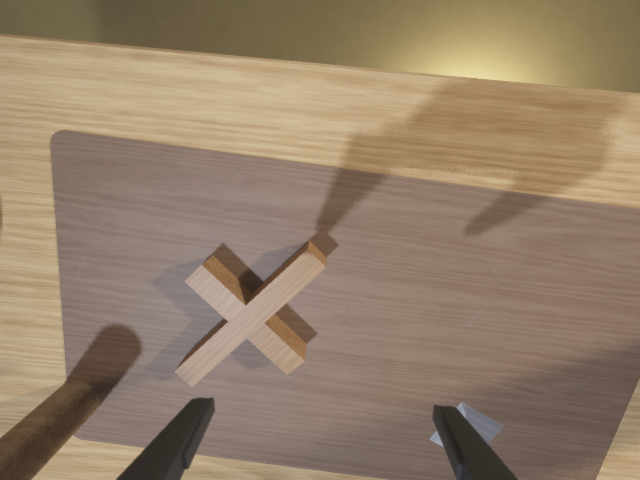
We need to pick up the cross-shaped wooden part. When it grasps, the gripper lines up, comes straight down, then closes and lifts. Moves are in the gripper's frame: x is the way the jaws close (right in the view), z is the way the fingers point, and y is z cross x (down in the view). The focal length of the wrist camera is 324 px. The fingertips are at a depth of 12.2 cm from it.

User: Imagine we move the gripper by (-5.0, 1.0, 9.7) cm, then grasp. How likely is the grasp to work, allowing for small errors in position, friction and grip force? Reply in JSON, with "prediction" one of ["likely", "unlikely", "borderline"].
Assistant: {"prediction": "likely"}

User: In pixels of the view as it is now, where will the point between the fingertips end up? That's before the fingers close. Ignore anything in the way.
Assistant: (251, 310)

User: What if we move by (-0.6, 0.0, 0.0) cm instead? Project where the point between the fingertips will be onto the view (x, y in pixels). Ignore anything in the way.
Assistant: (307, 406)

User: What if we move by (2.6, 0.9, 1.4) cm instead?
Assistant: (383, 402)

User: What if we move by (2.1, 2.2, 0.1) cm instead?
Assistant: (374, 453)

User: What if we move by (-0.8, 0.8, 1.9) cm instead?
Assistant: (304, 390)
